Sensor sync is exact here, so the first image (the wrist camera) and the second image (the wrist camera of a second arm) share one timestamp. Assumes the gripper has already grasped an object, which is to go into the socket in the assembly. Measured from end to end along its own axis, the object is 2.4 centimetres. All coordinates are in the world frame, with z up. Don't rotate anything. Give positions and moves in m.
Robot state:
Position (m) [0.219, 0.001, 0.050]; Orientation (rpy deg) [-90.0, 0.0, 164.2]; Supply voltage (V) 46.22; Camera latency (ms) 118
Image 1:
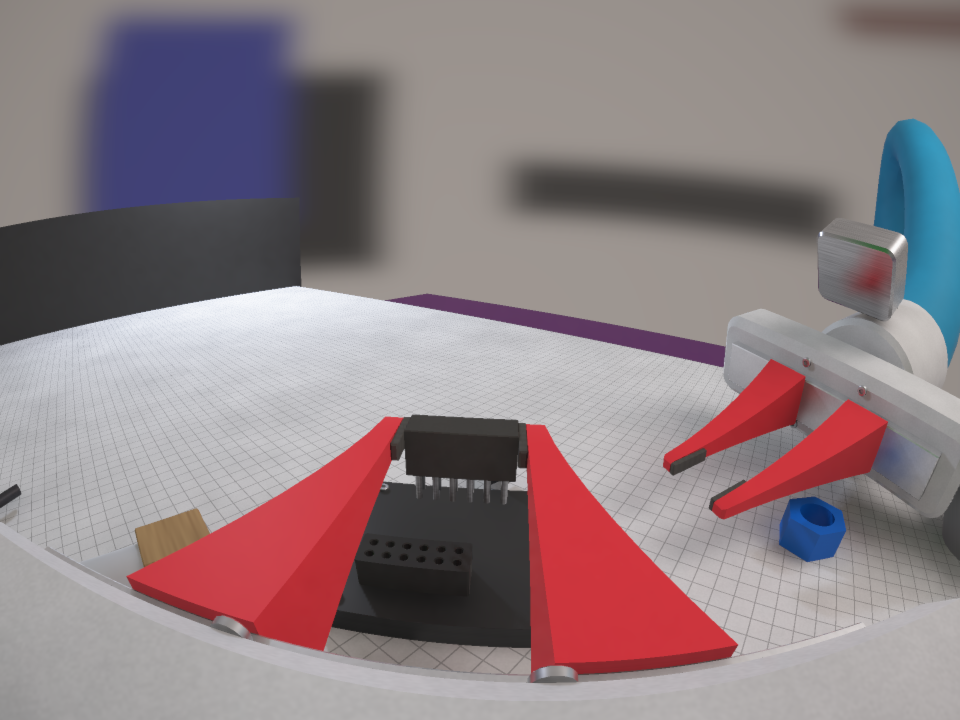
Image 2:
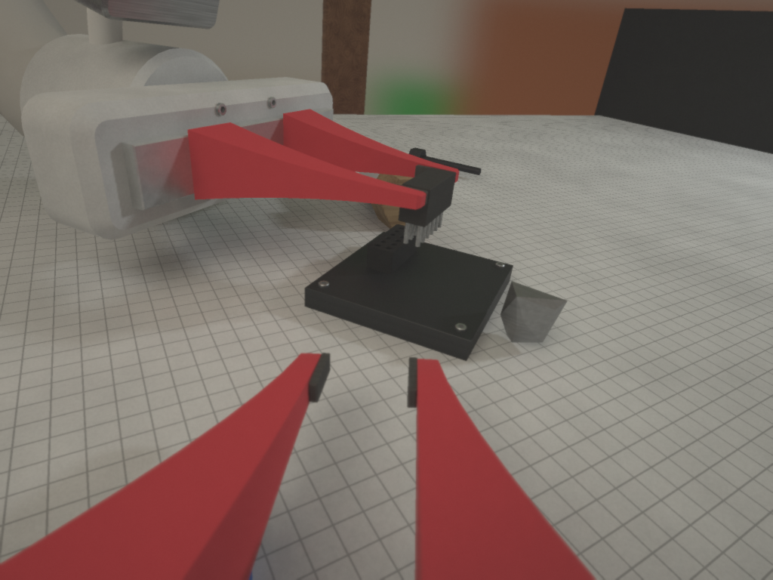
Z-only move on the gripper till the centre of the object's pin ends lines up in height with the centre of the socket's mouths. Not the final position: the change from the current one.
[0.000, 0.000, -0.010]
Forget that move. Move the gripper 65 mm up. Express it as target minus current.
[0.000, 0.000, 0.065]
